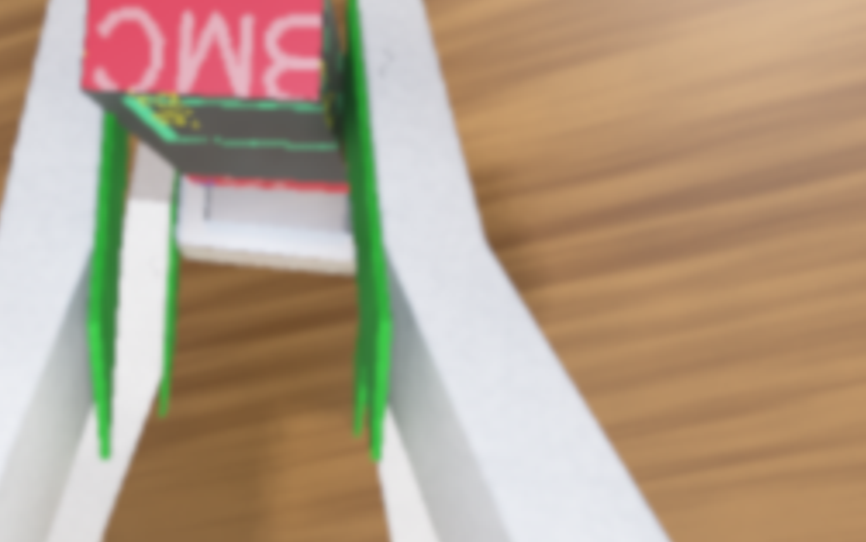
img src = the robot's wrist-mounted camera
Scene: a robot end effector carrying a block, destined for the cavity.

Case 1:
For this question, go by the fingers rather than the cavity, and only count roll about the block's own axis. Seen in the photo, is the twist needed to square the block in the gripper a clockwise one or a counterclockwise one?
It's a counterclockwise twist.
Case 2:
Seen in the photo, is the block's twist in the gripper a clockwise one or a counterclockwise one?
It's a clockwise twist.
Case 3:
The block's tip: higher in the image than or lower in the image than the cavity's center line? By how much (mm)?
Higher, 1 mm
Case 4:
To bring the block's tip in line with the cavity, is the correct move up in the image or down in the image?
Down
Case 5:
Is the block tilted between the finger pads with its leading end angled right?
Yes
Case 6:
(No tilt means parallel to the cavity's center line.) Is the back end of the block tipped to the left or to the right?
left
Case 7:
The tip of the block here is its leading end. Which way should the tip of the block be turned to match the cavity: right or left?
Left
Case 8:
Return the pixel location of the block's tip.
(275, 148)
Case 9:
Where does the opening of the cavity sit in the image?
(280, 186)
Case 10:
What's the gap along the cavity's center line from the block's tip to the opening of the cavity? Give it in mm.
Hard to tell when looking along the axis: roughly 16 to 37 mm. A look from the side would settle it.
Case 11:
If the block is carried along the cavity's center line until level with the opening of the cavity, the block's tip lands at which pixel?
(271, 175)
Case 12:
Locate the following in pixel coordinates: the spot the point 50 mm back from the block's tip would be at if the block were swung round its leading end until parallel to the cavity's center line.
(288, 67)
